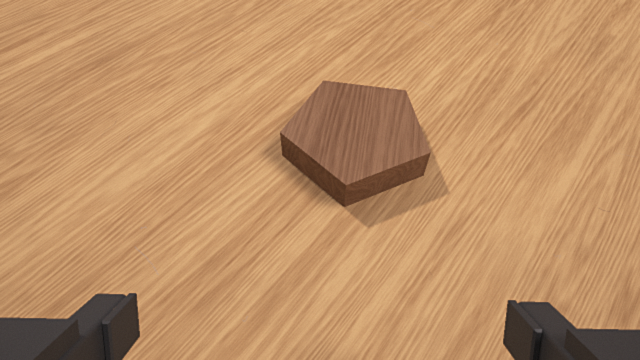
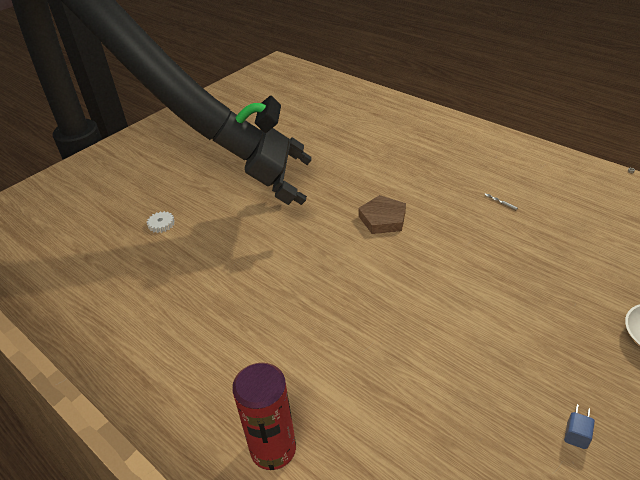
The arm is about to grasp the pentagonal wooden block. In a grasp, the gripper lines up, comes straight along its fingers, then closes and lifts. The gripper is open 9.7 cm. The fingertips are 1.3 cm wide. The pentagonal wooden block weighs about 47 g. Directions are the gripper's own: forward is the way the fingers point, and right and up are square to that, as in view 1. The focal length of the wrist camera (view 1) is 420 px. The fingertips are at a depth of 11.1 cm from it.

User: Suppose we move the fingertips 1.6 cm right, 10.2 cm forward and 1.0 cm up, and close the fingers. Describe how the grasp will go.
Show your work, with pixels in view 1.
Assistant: Open fingertips: [257, 190] and [452, 193]
Their height above the table: 1.0 cm
Way in: clear.
The fingers overlap it by 0.7 cm from their tips.
They meet a corner or a slope.
That's too steep for friction to hold.
Answer: It slips out as the fingers close.
